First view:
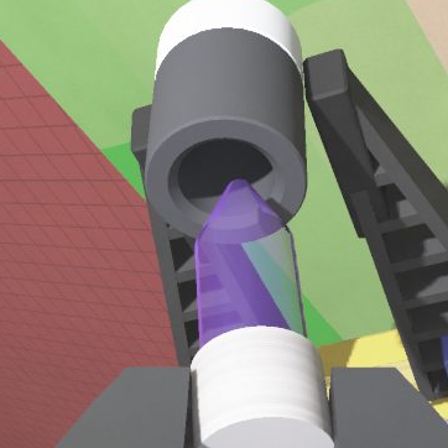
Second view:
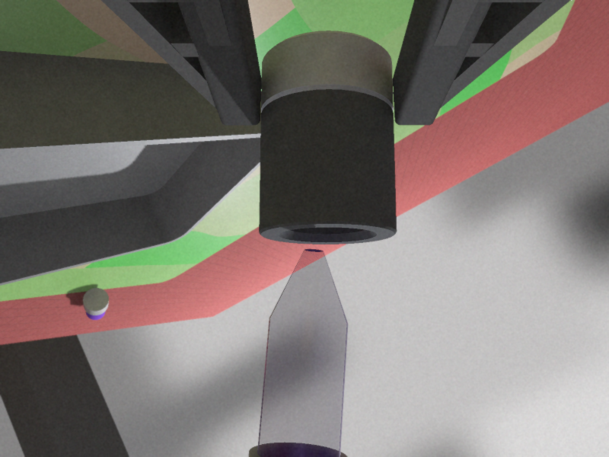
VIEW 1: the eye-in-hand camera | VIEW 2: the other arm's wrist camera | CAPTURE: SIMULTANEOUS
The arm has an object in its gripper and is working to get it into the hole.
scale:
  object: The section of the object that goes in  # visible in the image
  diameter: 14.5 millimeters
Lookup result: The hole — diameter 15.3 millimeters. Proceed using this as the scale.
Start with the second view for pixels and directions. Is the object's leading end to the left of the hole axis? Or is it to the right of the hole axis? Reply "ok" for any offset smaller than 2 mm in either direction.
left
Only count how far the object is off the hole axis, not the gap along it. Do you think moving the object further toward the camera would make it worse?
No
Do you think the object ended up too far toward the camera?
No
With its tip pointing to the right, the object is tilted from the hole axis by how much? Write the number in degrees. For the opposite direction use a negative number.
4.2
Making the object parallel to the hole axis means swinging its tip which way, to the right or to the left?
left
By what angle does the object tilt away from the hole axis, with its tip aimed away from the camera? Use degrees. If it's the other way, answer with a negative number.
1.4
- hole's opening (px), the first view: [226, 185]
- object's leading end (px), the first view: [239, 188]
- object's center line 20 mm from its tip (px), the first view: [248, 283]
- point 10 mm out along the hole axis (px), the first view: [224, 230]
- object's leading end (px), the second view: [313, 250]
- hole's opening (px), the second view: [327, 235]
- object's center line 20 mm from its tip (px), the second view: [305, 360]
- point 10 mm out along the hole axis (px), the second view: [327, 289]
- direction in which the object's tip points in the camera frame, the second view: [0.07, -0.98, 0.18]
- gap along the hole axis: 3 mm
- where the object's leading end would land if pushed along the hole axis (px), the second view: [313, 236]
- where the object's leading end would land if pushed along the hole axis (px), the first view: [239, 176]
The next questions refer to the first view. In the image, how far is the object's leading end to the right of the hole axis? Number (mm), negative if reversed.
2
